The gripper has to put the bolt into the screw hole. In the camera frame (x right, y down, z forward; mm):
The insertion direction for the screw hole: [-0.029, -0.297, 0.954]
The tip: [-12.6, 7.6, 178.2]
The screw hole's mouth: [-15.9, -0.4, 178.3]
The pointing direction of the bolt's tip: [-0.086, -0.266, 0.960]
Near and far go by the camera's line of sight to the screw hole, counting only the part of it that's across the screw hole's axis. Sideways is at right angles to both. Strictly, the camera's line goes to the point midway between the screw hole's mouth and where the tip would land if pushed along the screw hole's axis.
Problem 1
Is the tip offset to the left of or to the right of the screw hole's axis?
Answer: Right
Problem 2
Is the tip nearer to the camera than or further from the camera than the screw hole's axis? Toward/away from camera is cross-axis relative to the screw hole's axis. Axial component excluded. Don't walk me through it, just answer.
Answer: Further
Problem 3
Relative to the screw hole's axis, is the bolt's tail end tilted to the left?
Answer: No
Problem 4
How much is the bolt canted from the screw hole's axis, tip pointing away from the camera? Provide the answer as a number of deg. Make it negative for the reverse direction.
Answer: 2
